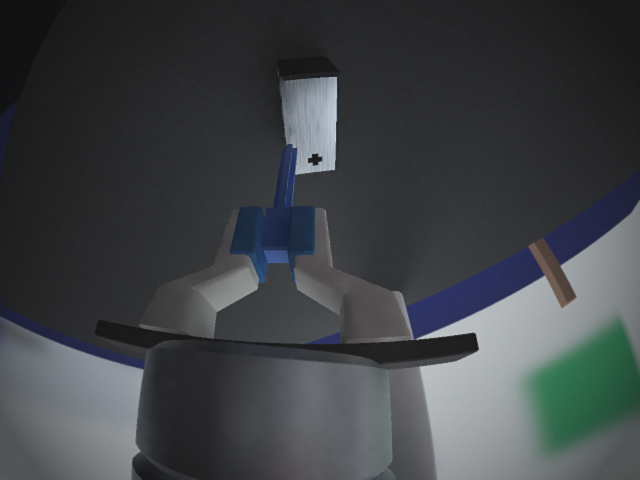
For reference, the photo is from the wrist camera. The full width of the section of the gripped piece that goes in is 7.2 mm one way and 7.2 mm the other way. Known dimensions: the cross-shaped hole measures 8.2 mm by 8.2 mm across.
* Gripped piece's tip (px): [290, 149]
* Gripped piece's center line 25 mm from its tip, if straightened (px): [295, 180]
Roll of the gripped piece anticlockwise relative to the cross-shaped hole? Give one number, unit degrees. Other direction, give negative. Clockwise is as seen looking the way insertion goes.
-0.7
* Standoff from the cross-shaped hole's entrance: 9.1 mm
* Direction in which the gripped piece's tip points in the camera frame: [0.00, -0.81, 0.58]
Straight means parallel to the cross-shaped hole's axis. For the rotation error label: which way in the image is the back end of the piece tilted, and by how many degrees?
Left, 10.2°
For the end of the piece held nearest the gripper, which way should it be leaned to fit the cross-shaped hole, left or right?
right
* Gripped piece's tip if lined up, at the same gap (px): [317, 169]
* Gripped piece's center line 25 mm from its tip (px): [285, 182]
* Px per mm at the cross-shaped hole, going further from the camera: 1.4
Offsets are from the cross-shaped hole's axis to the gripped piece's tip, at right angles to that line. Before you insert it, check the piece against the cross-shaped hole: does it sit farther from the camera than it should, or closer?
Closer
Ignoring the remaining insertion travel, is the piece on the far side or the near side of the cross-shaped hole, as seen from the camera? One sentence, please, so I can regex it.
It is on the near side.
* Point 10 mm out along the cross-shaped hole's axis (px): [318, 170]
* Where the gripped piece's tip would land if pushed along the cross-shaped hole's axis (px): [288, 141]
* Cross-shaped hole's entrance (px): [315, 159]
